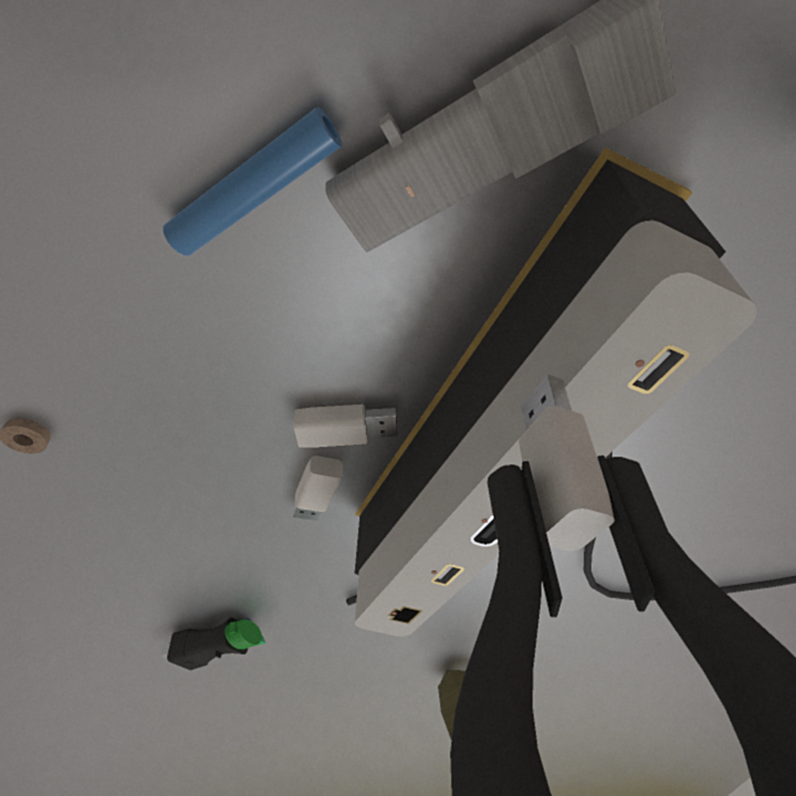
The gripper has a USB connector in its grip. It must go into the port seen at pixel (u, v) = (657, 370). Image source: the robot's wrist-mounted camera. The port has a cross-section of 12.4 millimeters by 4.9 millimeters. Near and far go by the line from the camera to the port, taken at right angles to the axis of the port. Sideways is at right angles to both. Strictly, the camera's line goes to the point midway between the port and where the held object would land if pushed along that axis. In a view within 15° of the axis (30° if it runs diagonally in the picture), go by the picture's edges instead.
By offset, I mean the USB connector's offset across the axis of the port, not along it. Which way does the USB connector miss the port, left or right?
left
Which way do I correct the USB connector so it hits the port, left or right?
right
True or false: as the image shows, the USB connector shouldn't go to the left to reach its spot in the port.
True
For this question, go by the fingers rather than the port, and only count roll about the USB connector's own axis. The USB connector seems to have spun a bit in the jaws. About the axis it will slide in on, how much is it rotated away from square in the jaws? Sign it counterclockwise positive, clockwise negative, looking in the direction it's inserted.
-27°
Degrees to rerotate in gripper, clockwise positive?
-27°
